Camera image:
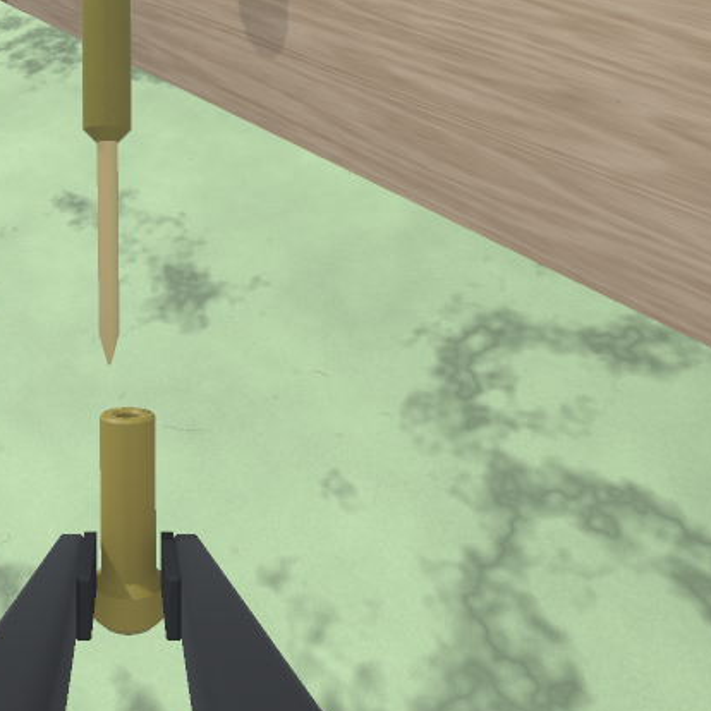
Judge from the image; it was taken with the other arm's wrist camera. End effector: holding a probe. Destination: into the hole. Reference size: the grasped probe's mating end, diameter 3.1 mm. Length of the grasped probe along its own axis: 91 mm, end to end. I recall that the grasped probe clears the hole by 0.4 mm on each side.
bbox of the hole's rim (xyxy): [114, 410, 140, 417]
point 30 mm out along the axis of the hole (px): (125, 210)
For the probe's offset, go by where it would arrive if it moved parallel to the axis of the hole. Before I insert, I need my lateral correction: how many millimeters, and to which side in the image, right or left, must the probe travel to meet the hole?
3 mm, right
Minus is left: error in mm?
-3 mm
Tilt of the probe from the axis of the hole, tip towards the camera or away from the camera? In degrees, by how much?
1.4° towards
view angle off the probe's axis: 80.5°
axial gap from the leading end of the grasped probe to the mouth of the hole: 7 mm
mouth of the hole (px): (127, 413)
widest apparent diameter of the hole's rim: 26 px
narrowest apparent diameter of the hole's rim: 7 px
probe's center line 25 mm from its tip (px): (107, 196)
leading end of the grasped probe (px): (109, 364)
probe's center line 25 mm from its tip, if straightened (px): (107, 196)
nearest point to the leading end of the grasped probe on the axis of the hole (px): (127, 366)
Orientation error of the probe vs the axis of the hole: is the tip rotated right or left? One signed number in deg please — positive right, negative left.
-0.1
